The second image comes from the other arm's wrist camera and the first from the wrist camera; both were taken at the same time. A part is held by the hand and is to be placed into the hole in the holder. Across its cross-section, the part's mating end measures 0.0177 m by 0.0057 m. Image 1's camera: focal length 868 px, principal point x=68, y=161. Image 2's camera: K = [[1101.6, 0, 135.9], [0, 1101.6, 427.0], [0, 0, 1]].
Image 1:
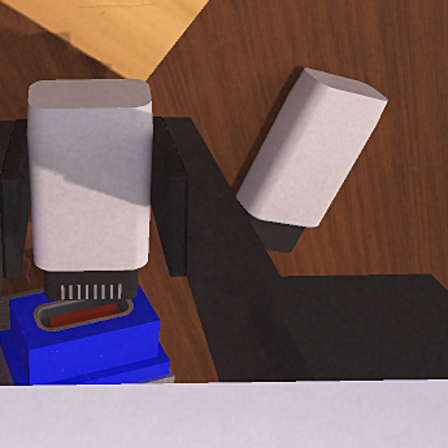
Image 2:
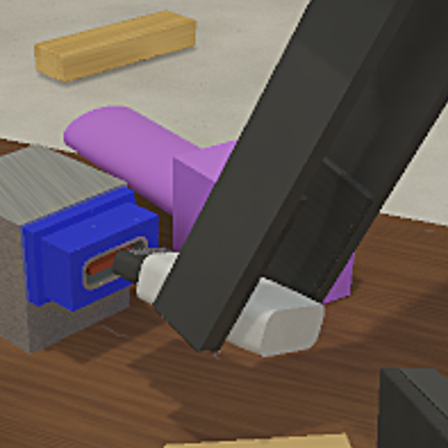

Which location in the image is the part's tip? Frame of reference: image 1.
x=90, y=290
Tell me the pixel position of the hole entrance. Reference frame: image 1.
x=83, y=309
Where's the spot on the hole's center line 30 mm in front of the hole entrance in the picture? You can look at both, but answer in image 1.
x=85, y=185
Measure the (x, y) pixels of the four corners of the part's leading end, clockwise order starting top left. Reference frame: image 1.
x=44, y=281, x=136, y=279, x=138, y=300, x=44, y=301
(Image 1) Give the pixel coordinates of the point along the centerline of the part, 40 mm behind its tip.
x=89, y=108
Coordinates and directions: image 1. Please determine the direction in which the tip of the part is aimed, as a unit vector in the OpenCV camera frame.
[0.02, 0.83, 0.55]
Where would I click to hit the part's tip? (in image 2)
x=140, y=260
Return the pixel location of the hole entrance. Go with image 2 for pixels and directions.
x=115, y=263
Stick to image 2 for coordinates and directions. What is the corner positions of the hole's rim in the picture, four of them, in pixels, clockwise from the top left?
x=85, y=264, x=144, y=237, x=145, y=261, x=86, y=289
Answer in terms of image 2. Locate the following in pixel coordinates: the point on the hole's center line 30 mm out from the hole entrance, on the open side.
x=211, y=310
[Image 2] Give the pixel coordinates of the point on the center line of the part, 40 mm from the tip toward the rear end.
x=281, y=325
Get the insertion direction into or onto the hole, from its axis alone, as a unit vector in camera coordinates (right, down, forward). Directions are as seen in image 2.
[-0.68, -0.43, 0.59]
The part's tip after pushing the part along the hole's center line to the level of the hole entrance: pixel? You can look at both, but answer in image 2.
x=115, y=248
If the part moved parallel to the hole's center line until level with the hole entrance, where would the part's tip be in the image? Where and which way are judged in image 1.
x=90, y=322
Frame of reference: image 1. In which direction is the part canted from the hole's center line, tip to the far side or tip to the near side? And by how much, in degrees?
far side, 0.7°
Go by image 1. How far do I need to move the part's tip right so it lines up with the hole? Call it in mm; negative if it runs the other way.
-1.3
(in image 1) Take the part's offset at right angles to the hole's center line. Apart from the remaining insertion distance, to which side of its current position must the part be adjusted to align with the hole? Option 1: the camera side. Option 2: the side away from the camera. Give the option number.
2
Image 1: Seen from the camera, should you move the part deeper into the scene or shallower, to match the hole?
Deeper
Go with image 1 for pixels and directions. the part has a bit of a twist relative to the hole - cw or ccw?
cw
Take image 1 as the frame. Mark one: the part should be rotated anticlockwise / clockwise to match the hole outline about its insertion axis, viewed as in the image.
anticlockwise
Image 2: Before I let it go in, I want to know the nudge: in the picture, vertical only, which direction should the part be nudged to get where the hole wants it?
Down
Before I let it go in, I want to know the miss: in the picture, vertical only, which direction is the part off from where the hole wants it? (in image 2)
Up
